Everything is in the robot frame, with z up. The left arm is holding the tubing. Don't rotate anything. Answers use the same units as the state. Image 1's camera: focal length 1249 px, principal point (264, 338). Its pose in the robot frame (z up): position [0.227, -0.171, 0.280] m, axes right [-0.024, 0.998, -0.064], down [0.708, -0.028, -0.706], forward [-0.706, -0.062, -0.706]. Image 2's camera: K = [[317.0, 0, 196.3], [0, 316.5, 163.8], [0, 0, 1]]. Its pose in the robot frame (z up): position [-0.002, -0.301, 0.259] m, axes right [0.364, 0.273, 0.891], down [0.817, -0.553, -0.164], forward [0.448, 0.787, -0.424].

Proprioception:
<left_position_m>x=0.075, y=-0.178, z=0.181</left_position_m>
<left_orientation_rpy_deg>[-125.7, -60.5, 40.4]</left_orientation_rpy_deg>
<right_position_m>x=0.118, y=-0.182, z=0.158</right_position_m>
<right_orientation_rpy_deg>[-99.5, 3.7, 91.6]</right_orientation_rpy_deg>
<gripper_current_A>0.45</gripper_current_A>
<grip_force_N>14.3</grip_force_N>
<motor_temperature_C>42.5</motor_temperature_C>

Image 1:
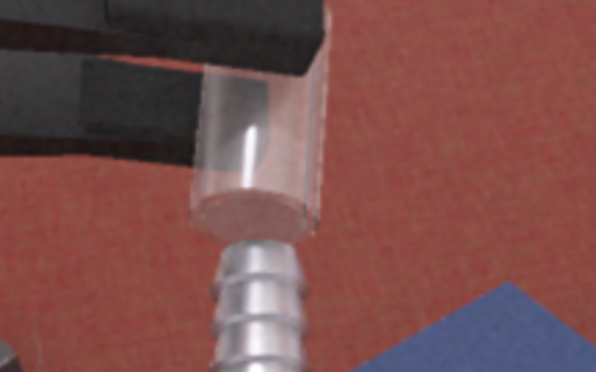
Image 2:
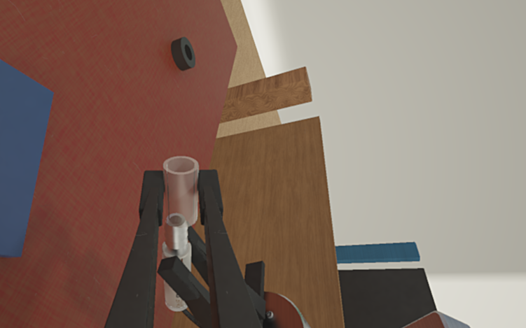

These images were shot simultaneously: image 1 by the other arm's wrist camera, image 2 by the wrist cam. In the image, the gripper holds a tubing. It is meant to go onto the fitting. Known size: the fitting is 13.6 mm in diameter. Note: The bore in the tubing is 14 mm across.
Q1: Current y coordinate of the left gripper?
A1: -0.178 m
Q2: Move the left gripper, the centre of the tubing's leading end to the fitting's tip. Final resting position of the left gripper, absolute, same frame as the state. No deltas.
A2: x=0.077, y=-0.177, z=0.176
